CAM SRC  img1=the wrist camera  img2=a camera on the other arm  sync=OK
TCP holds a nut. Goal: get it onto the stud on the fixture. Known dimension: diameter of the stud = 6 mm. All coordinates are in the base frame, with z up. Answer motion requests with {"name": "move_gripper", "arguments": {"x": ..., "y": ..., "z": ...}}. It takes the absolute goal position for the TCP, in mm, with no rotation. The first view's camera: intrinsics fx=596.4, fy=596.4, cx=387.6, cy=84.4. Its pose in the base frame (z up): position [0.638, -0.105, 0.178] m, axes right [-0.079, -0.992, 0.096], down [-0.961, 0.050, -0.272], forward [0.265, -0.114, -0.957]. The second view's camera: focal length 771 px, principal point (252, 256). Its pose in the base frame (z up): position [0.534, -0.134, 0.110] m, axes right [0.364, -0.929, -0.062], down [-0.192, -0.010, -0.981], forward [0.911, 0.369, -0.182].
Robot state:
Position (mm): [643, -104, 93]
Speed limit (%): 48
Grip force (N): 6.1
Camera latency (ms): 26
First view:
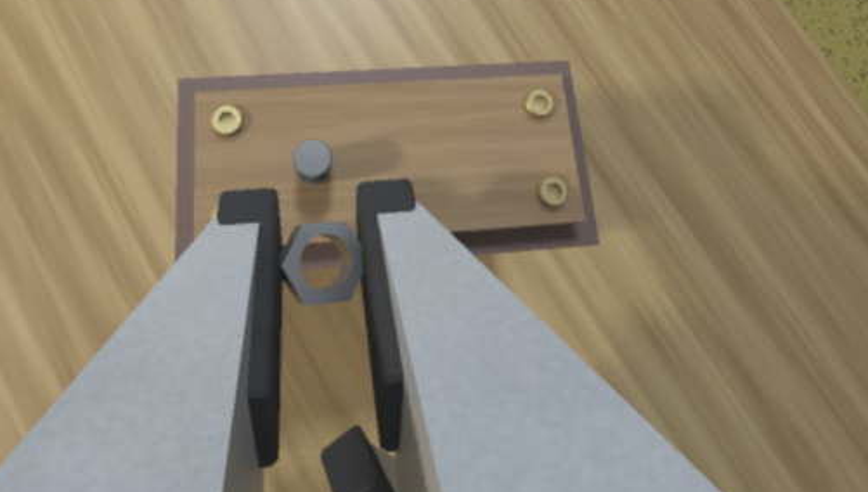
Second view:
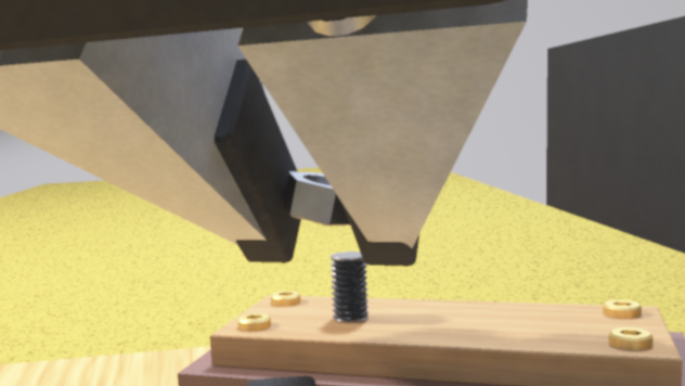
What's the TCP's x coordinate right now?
643

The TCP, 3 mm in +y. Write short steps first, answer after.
Now at [643, -104, 93]
Move by [0, 3, 0]
x: 643 + 0 = 643
y: -104 + 3 = -101
z: 93 + 0 = 93
Final answer: {"name": "move_gripper", "arguments": {"x": 643, "y": -101, "z": 93}}

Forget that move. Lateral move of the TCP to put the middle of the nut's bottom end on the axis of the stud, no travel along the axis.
{"name": "move_gripper", "arguments": {"x": 658, "y": -104, "z": 93}}
